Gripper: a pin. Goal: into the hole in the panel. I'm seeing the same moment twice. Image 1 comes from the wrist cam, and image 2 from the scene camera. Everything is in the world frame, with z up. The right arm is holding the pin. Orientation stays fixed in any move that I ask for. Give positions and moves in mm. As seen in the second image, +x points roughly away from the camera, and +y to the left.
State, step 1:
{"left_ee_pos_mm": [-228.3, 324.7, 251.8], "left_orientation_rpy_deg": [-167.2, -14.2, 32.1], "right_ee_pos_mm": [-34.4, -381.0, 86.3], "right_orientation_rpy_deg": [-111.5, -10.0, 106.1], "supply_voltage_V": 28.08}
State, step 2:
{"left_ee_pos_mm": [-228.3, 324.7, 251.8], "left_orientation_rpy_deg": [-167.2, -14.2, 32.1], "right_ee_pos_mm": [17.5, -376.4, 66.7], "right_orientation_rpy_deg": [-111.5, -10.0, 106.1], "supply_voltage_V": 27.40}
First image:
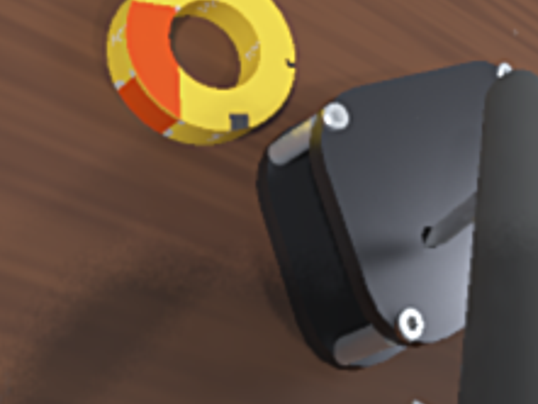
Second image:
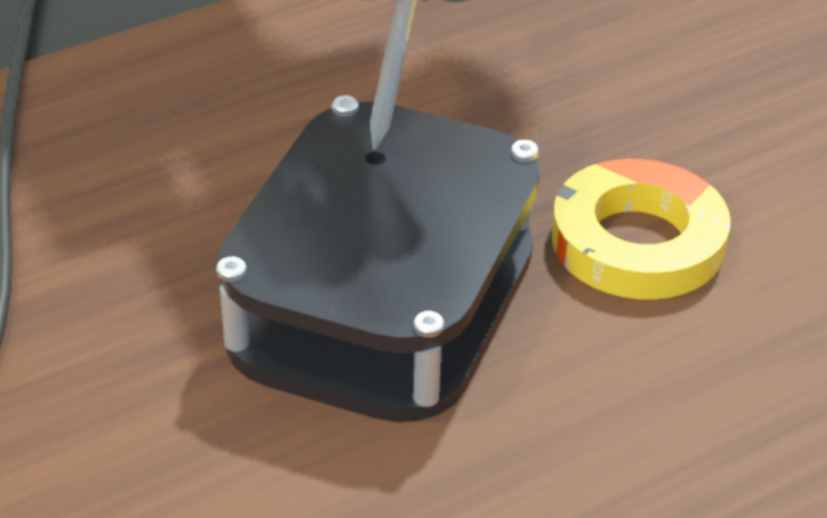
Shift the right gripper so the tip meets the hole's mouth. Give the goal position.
[14.6, -376.7, 66.5]
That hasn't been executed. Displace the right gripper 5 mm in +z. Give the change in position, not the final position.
[0.0, 0.0, 5.0]
